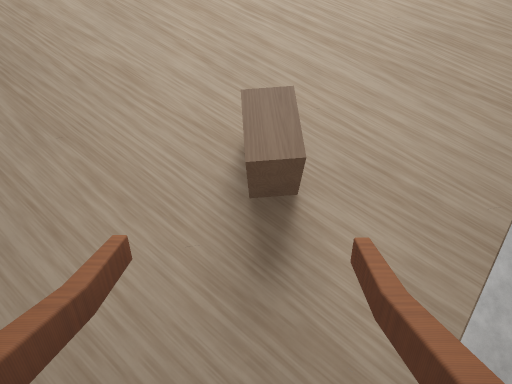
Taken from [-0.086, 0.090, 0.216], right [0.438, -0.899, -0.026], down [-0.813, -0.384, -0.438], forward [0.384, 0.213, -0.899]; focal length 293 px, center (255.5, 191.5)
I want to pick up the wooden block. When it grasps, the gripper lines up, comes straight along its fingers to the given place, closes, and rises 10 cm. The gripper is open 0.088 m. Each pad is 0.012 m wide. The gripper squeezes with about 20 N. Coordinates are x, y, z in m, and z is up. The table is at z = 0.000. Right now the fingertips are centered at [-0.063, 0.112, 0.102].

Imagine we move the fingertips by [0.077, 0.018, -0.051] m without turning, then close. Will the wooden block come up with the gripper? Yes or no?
Yes

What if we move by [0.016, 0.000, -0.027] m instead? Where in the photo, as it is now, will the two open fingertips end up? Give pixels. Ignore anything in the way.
[170, 234] and [347, 236]

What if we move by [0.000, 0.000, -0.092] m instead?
[185, 283] and [315, 286]

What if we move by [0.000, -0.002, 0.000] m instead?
[133, 249] and [356, 252]
